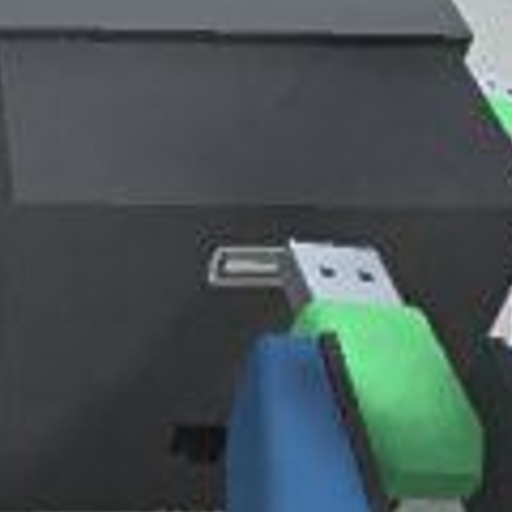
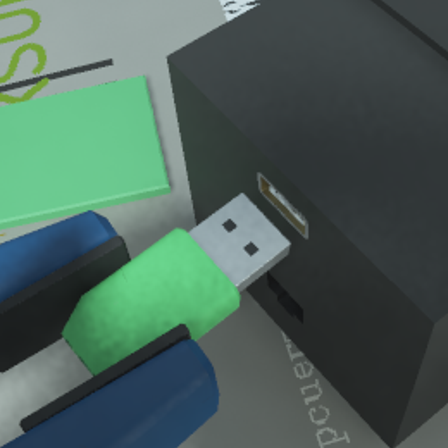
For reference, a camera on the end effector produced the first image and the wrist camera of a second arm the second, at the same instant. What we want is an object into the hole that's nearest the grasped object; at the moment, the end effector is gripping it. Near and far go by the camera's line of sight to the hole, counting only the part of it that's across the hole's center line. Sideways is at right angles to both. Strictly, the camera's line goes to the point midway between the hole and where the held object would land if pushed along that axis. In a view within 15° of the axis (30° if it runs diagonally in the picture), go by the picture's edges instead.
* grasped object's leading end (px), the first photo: [324, 258]
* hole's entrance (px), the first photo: [262, 266]
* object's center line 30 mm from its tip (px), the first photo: [408, 435]
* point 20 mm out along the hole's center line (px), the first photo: [296, 370]
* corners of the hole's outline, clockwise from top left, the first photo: [221, 251], [312, 252], [303, 280], [213, 279]
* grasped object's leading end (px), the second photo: [266, 222]
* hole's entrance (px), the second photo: [282, 205]
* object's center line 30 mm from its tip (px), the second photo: [119, 333]
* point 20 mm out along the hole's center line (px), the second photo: [190, 267]
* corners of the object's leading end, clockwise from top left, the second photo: [242, 191], [291, 243], [289, 254], [241, 203]
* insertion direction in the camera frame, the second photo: [0.79, -0.50, 0.36]
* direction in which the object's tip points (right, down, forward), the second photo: [0.75, -0.53, 0.39]
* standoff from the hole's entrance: 7.2 mm
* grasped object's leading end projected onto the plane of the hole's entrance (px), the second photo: [299, 199]
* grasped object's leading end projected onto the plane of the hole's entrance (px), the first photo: [311, 223]

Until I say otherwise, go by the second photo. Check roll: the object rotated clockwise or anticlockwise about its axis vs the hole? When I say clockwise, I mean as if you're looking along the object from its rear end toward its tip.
clockwise

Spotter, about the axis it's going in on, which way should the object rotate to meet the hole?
Counterclockwise

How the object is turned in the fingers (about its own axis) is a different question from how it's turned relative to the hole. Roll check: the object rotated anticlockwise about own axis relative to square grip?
no

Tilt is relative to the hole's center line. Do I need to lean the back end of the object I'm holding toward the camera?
No.

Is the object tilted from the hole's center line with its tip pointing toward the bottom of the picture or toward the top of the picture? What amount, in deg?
up, 3°

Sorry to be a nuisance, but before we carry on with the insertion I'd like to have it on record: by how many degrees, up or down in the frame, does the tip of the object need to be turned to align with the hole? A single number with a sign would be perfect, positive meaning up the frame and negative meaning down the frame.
-3°

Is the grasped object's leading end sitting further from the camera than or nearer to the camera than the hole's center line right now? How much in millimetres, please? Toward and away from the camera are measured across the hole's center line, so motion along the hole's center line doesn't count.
nearer, 8.7 mm

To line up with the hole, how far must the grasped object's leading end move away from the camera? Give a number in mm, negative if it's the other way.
+8.7

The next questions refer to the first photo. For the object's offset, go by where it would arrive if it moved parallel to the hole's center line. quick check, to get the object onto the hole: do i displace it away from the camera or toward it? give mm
away from the camera, 4.2 mm

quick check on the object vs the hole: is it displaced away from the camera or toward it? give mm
toward the camera, 4.2 mm
